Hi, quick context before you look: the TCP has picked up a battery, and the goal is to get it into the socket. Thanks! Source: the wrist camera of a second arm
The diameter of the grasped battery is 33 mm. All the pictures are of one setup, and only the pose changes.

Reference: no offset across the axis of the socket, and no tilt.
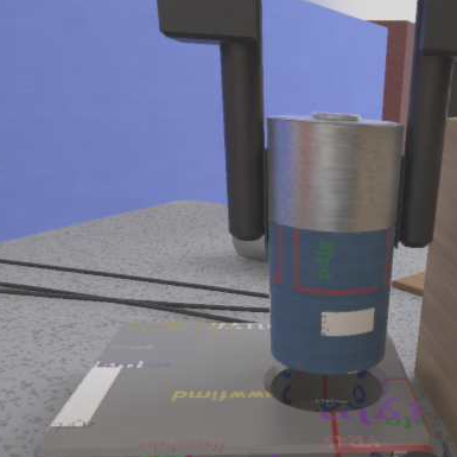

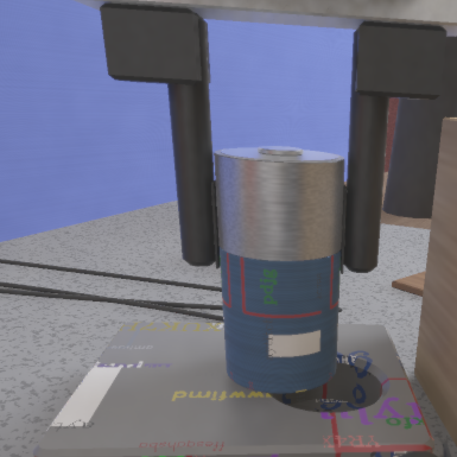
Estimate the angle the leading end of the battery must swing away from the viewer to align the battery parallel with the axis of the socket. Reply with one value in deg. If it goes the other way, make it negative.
0.0

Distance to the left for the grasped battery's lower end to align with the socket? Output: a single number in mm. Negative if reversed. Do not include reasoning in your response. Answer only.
-14
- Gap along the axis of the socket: 1 mm

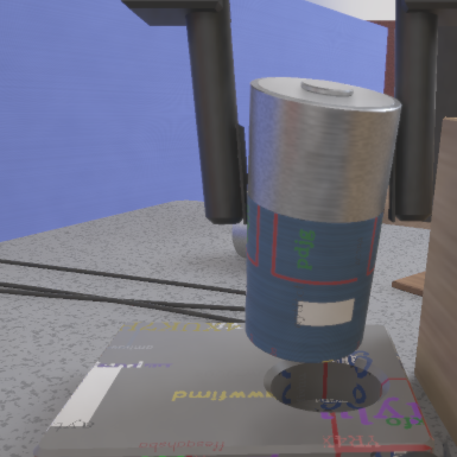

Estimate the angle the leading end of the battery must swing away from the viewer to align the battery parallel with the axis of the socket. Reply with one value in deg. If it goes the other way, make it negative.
-8.7

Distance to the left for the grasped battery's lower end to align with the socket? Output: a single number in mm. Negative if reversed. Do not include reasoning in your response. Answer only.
-7
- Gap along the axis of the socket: 17 mm

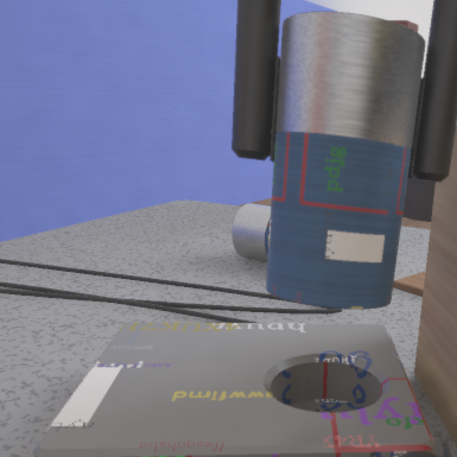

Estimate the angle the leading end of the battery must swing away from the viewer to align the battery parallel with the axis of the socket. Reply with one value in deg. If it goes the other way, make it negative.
+8.4

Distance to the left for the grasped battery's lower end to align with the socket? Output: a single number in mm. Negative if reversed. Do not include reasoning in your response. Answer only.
0
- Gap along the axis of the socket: 29 mm

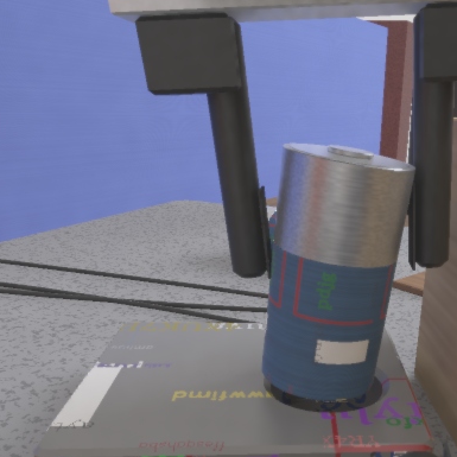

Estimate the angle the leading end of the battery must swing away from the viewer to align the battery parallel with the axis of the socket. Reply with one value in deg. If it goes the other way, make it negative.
-0.3

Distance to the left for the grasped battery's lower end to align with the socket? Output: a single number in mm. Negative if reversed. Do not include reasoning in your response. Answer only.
-3
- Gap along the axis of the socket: 2 mm

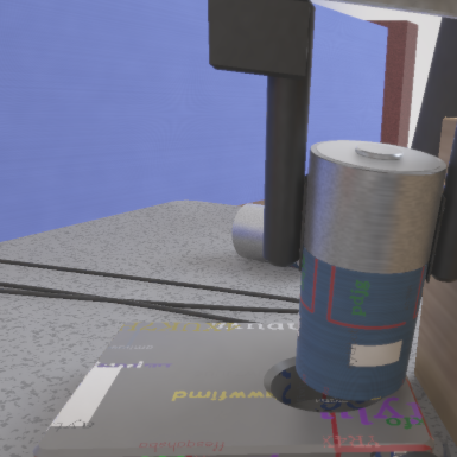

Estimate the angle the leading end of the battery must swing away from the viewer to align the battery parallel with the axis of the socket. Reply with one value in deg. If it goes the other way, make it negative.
-6.2

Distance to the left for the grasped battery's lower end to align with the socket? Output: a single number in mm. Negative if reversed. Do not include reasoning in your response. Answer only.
+7
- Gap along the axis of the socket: 3 mm

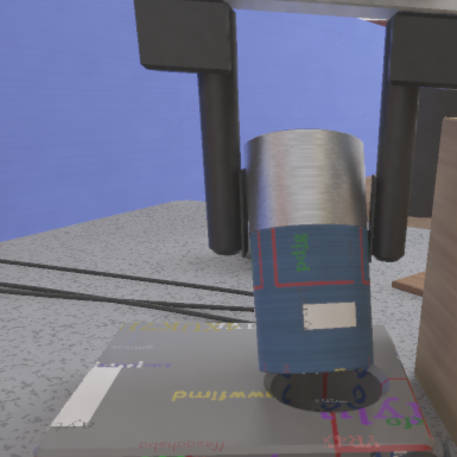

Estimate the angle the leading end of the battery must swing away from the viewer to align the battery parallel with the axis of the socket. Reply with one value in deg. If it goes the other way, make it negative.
+20.3

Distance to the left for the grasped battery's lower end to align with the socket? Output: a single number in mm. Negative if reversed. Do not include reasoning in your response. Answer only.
-3
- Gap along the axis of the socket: 6 mm

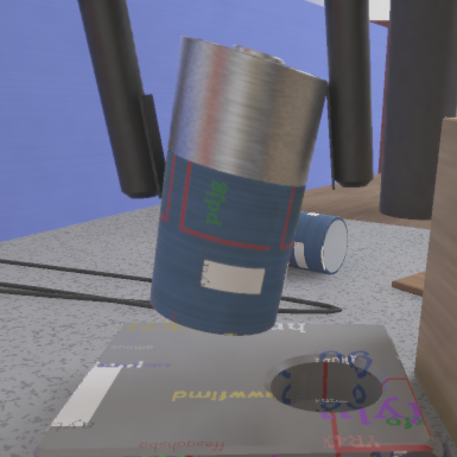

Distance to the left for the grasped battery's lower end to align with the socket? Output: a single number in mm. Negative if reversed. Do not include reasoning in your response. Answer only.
-31
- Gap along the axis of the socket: 23 mm
